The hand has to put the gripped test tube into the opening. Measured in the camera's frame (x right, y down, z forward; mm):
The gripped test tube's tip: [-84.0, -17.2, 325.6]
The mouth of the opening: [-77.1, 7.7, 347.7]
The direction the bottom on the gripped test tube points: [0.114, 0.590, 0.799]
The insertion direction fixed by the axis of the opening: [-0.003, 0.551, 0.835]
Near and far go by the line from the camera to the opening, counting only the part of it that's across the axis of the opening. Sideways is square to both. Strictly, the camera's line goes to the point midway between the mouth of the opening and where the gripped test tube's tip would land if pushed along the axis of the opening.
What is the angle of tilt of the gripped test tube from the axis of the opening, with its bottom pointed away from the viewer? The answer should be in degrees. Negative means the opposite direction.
-5
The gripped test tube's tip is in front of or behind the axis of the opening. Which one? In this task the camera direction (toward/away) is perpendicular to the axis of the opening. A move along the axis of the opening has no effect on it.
Behind
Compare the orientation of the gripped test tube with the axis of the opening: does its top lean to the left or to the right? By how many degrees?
5° left
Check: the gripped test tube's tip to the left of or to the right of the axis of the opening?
Left
